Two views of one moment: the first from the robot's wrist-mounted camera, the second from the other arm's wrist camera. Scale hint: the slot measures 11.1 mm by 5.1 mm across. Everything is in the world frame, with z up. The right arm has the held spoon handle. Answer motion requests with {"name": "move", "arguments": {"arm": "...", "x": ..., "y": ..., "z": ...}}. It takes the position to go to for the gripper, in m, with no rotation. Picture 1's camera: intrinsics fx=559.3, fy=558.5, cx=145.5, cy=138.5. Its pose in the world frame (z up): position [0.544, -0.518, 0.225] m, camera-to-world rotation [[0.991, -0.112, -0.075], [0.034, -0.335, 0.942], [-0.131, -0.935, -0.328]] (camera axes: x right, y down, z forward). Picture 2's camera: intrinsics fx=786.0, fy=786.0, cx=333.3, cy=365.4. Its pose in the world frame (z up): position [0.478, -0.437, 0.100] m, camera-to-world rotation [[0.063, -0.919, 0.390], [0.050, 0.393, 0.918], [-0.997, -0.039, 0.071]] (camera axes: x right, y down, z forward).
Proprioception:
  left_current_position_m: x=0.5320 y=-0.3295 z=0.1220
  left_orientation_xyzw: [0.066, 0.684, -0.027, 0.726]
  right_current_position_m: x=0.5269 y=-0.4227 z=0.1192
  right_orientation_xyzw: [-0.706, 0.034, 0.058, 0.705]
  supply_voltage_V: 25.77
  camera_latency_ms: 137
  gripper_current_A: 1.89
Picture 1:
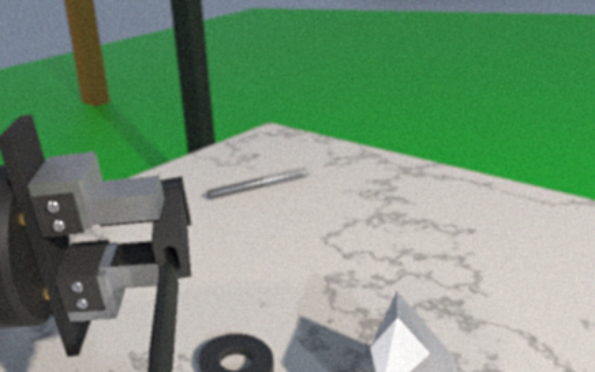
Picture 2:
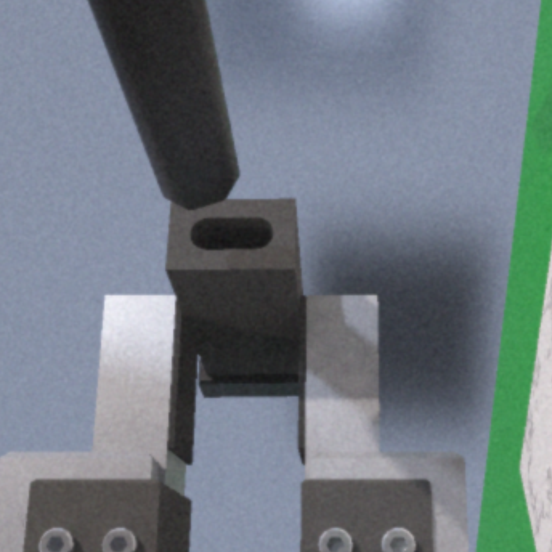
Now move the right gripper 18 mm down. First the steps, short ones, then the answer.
Now at x=0.5269 y=-0.4227 z=0.1192
Move by x=0.0000 y=0.0000 z=-0.0180
x: 0.5269 + 0.0000 = 0.5269
y: -0.4227 + 0.0000 = -0.4227
z: 0.1192 - 0.0180 = 0.1012
Answer: {"name": "move", "arguments": {"arm": "right", "x": 0.5269, "y": -0.4227, "z": 0.1012}}
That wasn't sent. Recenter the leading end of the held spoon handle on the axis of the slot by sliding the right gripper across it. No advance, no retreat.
{"name": "move", "arguments": {"arm": "right", "x": 0.5275, "y": -0.4226, "z": 0.1171}}
